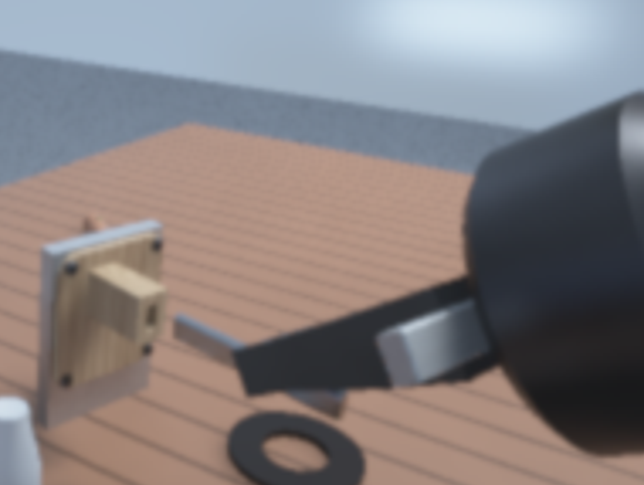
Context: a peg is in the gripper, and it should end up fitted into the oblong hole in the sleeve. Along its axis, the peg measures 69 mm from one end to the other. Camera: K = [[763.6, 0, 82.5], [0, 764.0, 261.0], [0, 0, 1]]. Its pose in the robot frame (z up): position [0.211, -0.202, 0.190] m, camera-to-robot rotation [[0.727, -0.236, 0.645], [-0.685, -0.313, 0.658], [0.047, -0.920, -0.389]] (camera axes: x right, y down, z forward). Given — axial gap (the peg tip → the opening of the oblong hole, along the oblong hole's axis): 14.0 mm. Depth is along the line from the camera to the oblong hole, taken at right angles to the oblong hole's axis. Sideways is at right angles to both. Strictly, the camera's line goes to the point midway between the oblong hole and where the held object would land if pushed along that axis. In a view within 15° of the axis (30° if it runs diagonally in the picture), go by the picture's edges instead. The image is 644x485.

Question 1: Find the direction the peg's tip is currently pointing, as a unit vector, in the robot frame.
[0.08, 1.00, -0.04]
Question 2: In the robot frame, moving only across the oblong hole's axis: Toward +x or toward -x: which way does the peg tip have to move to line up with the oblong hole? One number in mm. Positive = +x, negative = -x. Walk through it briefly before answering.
Move toward the bottom of the picture ≈ 1.6 mm, along [-0.57, 0.04, -0.82]
Move away from the viewer ≈ 3.2 mm, along [0.82, -0.06, -0.57]
x: 1.6 × -0.57 + 3.2 × 0.82 = 1.7 mm
=> 1.7
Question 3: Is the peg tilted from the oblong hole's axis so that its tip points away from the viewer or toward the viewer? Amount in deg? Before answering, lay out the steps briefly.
If it were straight, the peg would be seen about 54° from end-on
It's seen about 52° from end-on
Its tail end leans 54 - 52 = 2° toward the viewer, so its tip points away from the viewer
=> 2 degrees away
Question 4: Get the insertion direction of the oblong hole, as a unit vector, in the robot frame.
[0.08, 1.00, 0.00]
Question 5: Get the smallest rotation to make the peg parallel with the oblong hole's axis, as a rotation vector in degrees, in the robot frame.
[2, 0, 0]
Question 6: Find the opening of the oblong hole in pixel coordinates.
(152, 316)
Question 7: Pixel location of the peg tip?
(176, 325)
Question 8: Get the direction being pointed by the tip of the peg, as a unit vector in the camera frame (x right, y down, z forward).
[-0.63, -0.30, 0.72]
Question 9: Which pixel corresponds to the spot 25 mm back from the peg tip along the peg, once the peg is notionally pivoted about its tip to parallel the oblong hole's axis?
(229, 354)
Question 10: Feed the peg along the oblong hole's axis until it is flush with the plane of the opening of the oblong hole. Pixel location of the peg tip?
(149, 310)
